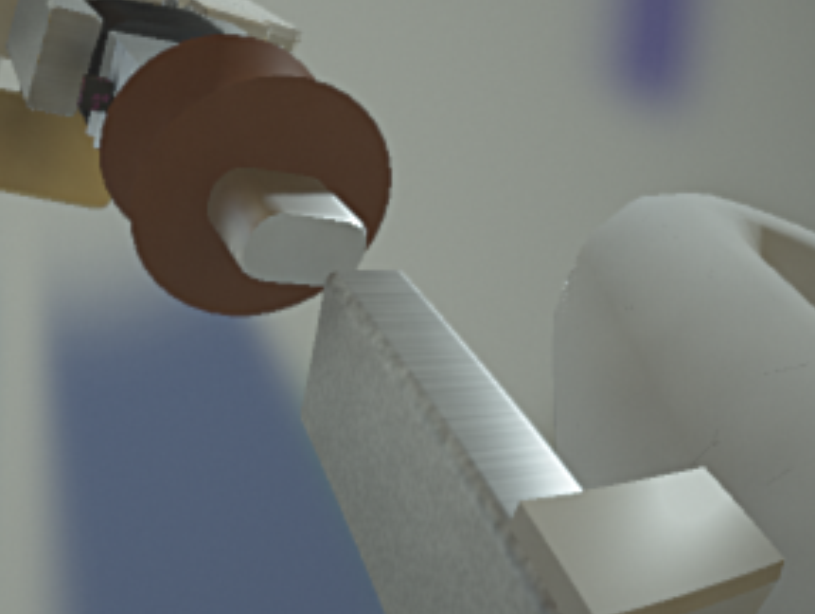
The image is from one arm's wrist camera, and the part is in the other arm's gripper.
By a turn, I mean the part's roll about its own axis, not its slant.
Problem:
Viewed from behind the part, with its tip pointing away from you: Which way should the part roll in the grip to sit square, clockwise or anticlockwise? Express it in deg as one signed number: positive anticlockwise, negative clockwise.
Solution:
4
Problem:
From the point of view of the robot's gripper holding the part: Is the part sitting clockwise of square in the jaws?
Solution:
yes
